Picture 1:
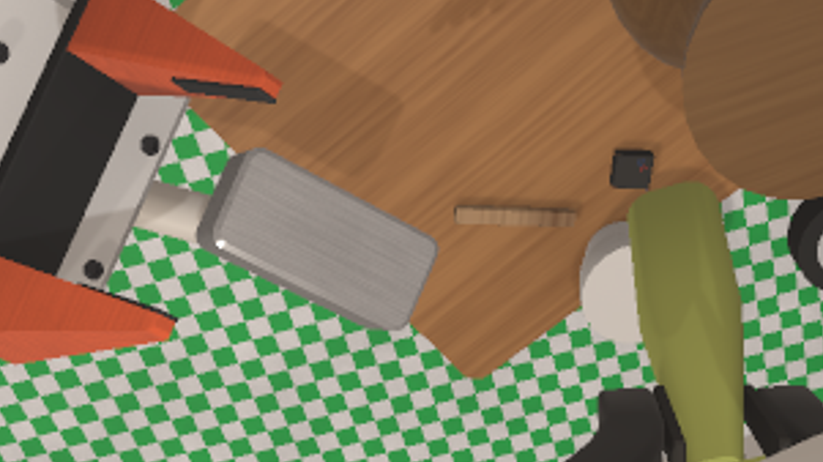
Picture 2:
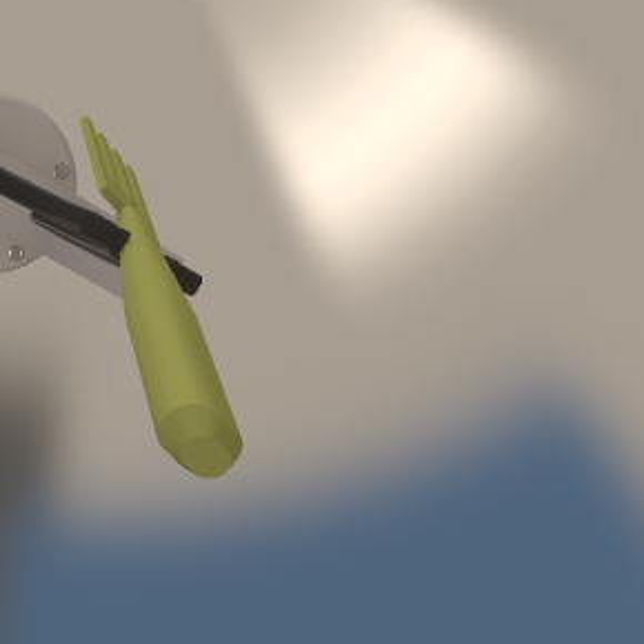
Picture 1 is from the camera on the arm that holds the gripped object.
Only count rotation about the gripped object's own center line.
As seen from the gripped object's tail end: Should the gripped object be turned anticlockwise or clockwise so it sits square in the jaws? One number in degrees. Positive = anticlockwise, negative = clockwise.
-15.7
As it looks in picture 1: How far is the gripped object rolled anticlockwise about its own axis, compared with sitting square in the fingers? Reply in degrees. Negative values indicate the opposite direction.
15.7
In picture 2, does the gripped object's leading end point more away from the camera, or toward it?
Toward
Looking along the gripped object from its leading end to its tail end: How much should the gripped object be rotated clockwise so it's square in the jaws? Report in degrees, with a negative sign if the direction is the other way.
-15.7
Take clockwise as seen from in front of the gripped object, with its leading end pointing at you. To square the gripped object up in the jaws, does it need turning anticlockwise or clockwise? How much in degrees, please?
Anticlockwise, 15.7°
